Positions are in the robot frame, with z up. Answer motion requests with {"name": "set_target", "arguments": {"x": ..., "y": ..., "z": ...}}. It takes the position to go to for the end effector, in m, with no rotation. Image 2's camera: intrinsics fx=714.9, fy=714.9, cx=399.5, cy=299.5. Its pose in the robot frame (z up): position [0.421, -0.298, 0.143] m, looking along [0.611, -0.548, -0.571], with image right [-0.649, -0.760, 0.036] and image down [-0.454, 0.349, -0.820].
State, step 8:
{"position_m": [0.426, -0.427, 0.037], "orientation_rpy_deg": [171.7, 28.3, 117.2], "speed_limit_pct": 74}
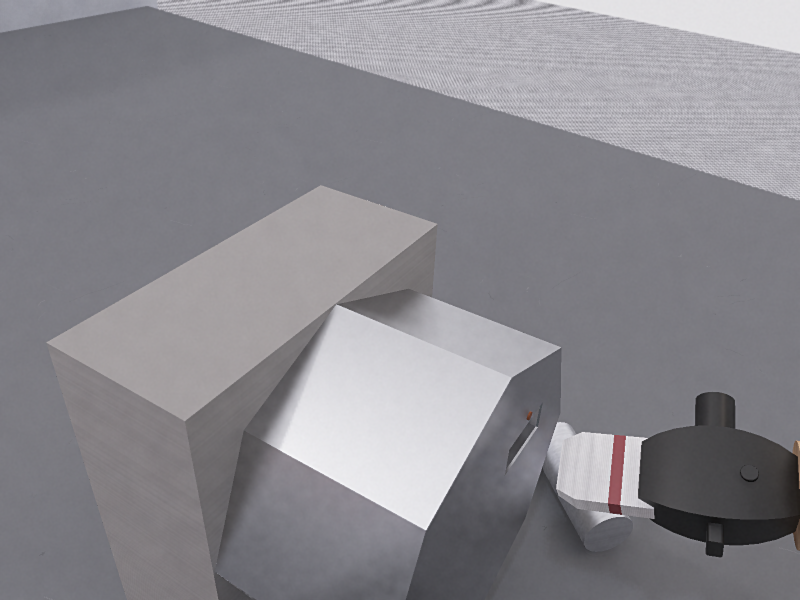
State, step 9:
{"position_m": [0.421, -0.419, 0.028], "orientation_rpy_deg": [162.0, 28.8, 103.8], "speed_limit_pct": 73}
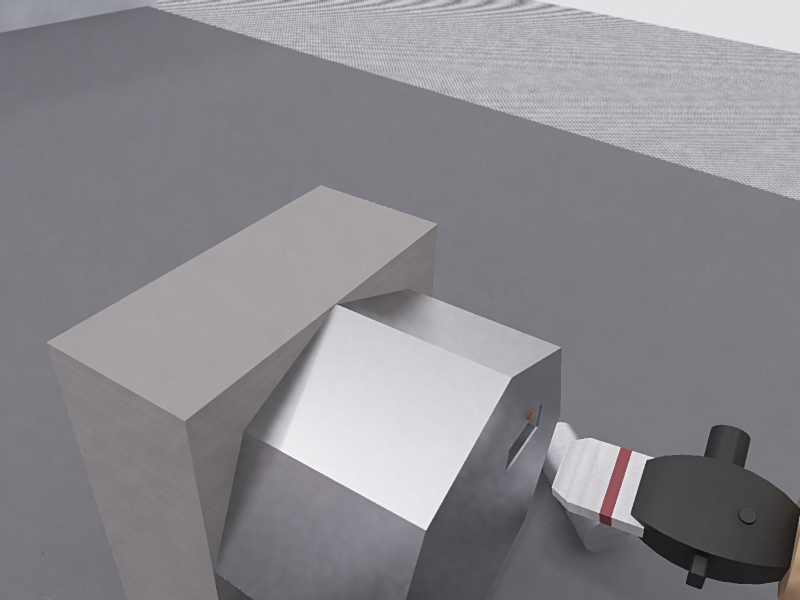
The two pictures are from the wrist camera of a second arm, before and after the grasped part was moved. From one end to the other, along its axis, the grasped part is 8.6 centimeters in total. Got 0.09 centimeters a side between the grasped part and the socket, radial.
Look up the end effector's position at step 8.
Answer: [0.426, -0.427, 0.037]
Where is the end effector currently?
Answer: [0.421, -0.419, 0.028]
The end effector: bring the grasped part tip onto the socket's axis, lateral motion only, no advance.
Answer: {"name": "set_target", "arguments": {"x": 0.422, "y": -0.421, "z": 0.029}}
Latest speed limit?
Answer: 73%
